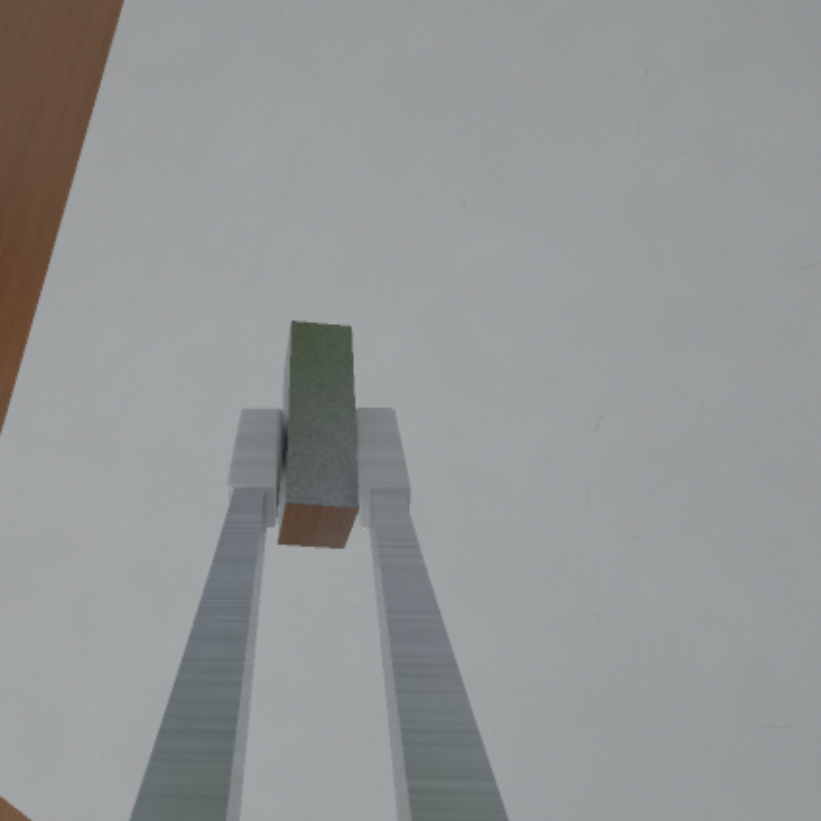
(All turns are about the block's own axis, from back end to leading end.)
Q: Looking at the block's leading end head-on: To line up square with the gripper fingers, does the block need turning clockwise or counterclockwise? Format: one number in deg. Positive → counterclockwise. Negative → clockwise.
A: -8
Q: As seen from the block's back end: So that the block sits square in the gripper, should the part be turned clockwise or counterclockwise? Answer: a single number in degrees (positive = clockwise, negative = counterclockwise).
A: -8
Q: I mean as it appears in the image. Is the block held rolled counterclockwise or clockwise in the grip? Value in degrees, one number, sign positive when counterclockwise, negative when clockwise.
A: -8
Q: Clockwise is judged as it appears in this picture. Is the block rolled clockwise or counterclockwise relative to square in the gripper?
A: clockwise
